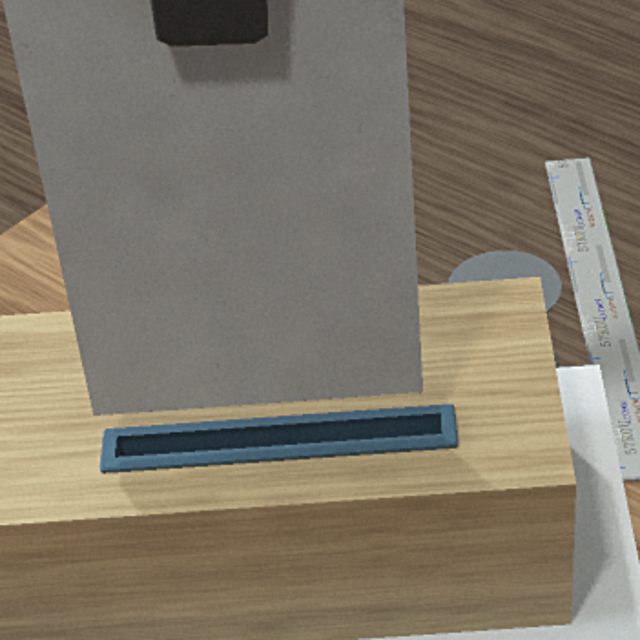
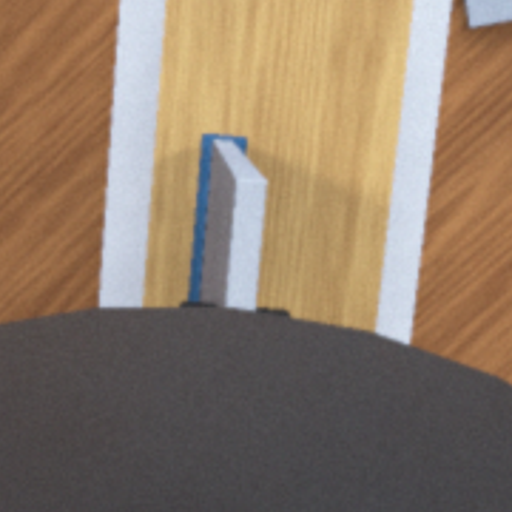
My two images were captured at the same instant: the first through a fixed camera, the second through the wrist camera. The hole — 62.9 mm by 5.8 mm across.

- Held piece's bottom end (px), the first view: (258, 396)
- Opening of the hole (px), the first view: (278, 435)
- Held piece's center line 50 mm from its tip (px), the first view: (227, 167)
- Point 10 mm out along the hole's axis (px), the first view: (273, 397)
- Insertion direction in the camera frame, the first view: [0.06, 0.71, 0.71]
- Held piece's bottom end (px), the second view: (212, 267)
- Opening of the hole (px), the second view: (212, 271)
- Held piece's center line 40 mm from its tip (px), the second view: (218, 301)
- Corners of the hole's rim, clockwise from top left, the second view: (212, 145), (235, 147), (213, 391), (191, 389)
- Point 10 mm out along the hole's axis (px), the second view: (211, 277)
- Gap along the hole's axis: 10.4 mm
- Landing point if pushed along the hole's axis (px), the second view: (213, 260)
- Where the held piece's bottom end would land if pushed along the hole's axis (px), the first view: (264, 436)
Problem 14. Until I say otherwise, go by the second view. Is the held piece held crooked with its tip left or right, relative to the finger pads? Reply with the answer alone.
Left
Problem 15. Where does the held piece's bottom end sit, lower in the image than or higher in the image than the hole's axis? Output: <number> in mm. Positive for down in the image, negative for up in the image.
-2.7
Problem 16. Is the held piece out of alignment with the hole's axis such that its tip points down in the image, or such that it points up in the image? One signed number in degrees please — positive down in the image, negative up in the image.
-0.7
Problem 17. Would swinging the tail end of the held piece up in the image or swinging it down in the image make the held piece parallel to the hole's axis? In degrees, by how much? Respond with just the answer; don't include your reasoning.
Up, 0.7 deg
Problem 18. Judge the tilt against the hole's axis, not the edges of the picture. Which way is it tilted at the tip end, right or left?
left
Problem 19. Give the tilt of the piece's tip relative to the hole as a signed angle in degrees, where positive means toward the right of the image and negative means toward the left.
-4.2°
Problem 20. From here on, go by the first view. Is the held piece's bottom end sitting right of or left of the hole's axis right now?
Left
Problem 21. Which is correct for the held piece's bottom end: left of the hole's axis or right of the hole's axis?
Left
